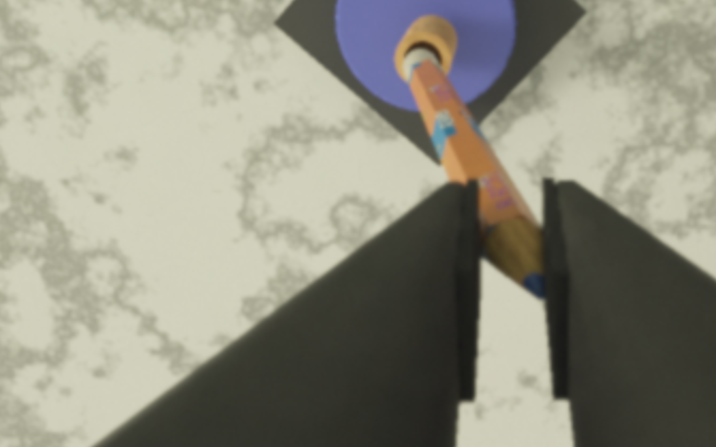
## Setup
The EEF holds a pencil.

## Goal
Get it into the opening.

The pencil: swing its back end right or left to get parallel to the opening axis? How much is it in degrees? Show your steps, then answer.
Leading end at [420, 65]
50 mm back along its center line: [442, 108]
If it were straight, that would be at [399, 110]
The difference has a component of 43.0 px right
At about 4.39 px/mm, that's 43.0 / 4.39 = 9.8 mm
Its back end leans asin(9.8 / 50) = 11° that way, so its leading end points left
So: 11° left

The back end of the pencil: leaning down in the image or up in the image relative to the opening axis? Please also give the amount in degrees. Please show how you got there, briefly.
Leading end at [420, 65]
50 mm back along its center line: [442, 108]
If it were straight, that would be at [399, 110]
The difference has a component of 1.1 px up in the image
At about 4.26 px/mm, that's 1.1 / 4.26 = 0.3 mm
Its back end leans asin(0.3 / 50) = 0° that way
So: 0°
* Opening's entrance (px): [422, 60]
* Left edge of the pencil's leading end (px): [406, 66]
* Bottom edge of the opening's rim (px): [423, 79]
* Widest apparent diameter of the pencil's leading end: 27 px
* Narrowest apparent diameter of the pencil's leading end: 27 px
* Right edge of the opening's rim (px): [442, 60]
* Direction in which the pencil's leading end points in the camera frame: [-0.20, -0.31, 0.93]
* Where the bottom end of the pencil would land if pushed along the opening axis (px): [422, 59]
